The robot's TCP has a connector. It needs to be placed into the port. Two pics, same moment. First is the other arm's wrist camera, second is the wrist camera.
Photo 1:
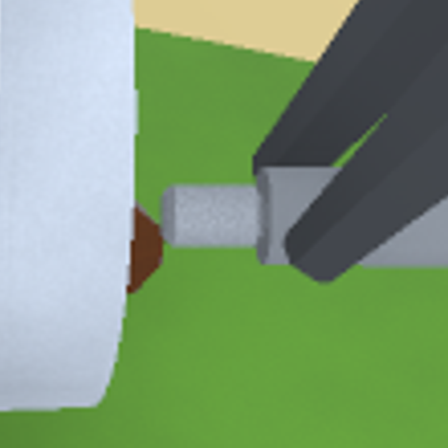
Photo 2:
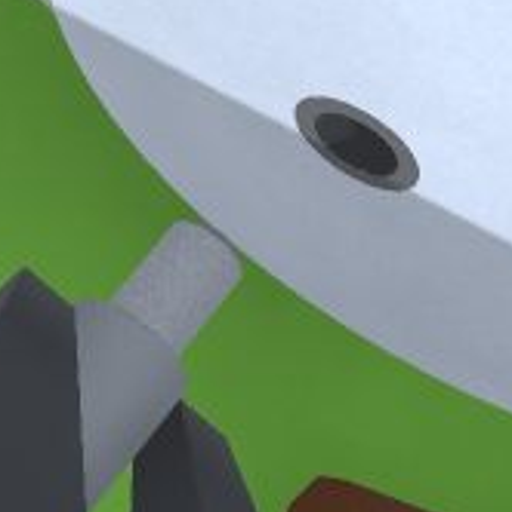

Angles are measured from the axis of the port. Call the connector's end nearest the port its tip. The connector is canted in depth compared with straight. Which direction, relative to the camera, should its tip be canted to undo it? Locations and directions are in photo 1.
Toward the camera
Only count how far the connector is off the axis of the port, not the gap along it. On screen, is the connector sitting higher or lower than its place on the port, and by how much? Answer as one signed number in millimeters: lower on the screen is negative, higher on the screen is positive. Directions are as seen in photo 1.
-12 mm
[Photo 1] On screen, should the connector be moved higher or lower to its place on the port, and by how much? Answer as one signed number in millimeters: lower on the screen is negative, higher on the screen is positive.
+12 mm
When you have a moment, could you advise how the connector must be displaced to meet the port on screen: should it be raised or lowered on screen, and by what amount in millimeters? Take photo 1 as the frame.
Raised, 12 mm
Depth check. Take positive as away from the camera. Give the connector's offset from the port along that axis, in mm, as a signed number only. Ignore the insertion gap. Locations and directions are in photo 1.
+6
